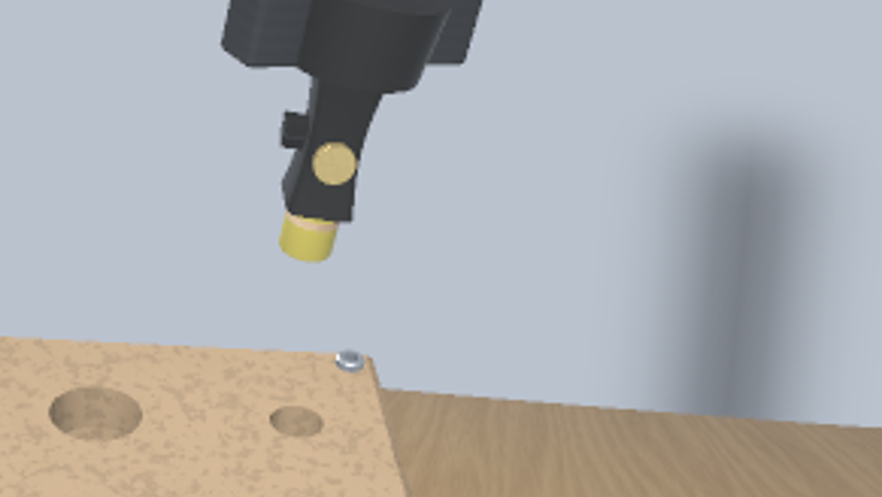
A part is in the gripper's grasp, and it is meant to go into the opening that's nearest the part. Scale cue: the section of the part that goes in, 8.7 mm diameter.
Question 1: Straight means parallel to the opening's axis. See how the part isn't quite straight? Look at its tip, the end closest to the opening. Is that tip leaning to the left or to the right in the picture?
Left
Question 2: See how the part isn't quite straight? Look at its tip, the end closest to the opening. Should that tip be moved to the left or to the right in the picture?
Right
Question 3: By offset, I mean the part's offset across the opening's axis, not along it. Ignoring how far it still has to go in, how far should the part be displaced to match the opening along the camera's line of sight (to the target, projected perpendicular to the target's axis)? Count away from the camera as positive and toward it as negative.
-4 mm
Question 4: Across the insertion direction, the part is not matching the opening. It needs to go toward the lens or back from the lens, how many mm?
Toward the lens, 4 mm.
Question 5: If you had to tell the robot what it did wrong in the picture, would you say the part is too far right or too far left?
I'd say it's too far left.
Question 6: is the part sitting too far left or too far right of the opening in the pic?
too far left
